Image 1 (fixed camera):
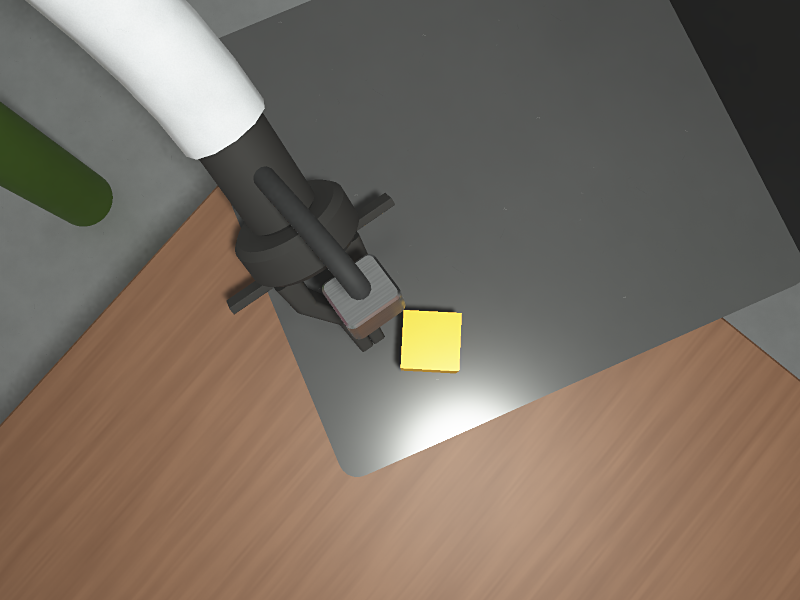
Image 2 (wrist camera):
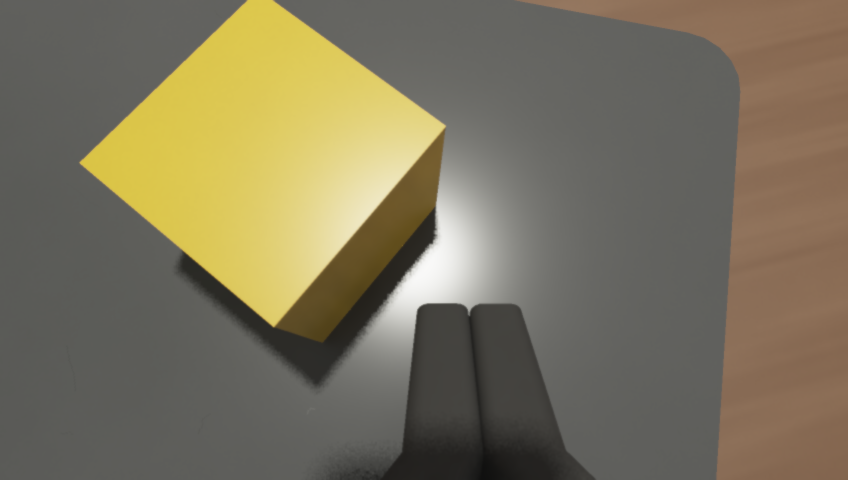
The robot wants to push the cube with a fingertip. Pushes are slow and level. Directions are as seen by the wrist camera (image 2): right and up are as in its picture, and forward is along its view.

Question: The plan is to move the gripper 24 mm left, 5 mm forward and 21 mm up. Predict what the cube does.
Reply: It slides along with almost no turn.
